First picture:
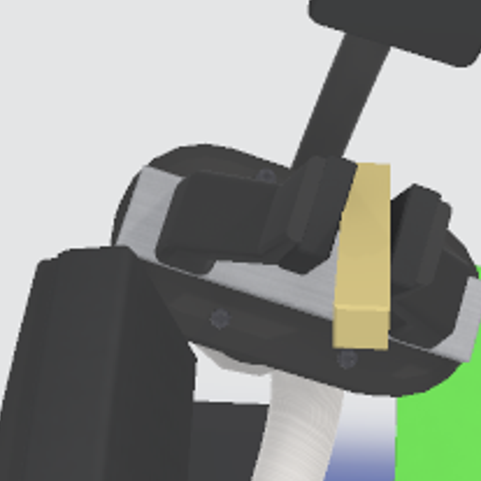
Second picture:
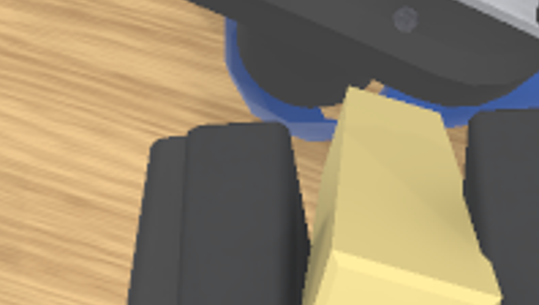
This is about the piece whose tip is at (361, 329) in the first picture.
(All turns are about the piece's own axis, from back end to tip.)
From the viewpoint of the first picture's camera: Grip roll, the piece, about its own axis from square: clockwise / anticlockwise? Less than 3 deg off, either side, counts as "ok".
anticlockwise

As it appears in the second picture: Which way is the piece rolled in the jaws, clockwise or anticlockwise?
clockwise

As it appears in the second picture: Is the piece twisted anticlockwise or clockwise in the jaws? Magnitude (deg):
19.7 deg clockwise
